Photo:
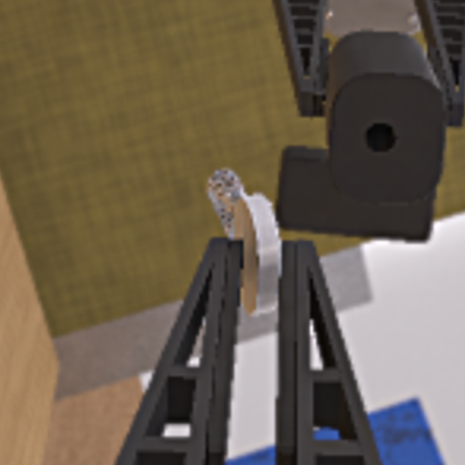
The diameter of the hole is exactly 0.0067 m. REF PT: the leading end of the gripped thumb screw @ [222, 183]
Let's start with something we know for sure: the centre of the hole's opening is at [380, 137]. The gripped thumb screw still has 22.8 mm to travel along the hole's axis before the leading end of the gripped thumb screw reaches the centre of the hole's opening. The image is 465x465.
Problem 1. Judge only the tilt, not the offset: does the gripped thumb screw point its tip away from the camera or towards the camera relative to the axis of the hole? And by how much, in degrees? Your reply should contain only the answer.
7° towards
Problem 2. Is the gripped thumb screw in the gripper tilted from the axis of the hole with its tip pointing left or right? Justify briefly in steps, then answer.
Tip at [222, 183]
20 mm back along its center line: [255, 252]
If it were straight, that would be at [209, 245]
The difference has a component of 44.3 px right
At about 6.23 px/mm, that's 44.3 / 6.23 = 7.1 mm
Its rear end leans asin(7.1 / 20) = 21° that way, so its tip points left
Final answer: Left
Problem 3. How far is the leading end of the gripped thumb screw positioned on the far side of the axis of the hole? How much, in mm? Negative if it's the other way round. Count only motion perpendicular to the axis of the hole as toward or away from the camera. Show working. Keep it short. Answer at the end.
Tip at [222, 183], hole at [380, 137]
Gap along the axis ≈ 22.8 mm
Pushed straight in, it lands at [232, 129]
Its miss has a component of 9.7 px towards the camera
Scale that way ≈ 4.47 px/mm
Offset = 9.7 / 4.47 = 2.2 mm
Final answer: -2.2
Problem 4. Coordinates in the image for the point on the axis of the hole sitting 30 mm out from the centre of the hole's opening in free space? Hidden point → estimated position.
[395, 212]
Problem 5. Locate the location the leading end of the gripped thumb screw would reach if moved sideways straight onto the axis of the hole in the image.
[391, 192]
